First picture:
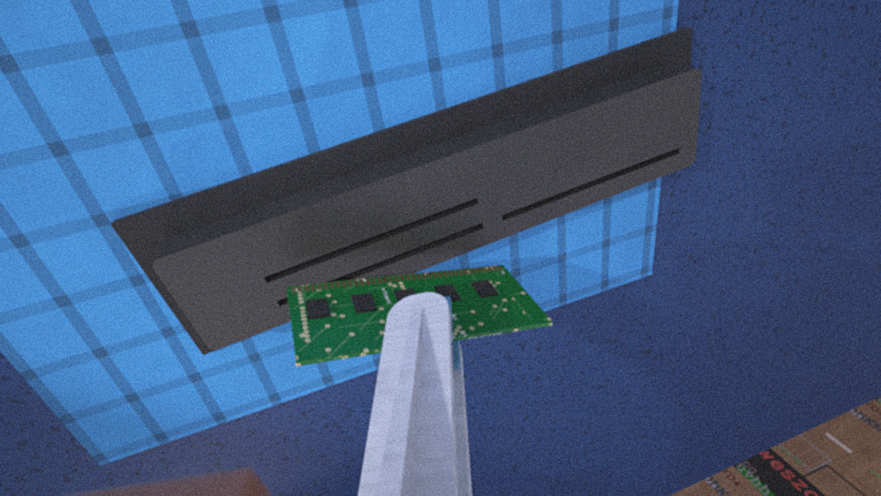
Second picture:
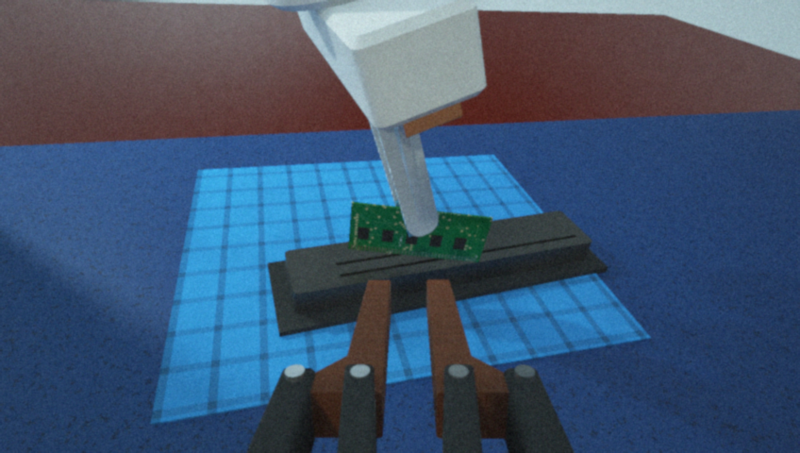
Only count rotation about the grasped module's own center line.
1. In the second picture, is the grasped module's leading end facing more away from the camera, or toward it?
away

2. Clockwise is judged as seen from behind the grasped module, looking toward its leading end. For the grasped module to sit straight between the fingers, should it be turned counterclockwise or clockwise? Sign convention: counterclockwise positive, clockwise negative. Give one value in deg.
20

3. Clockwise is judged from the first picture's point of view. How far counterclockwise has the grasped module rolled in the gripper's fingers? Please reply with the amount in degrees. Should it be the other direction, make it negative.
-20

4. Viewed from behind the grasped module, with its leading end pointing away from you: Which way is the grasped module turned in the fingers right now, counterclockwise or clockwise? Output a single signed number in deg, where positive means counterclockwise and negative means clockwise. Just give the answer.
-20

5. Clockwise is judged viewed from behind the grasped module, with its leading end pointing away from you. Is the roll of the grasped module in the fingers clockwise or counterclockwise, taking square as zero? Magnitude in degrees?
20° clockwise
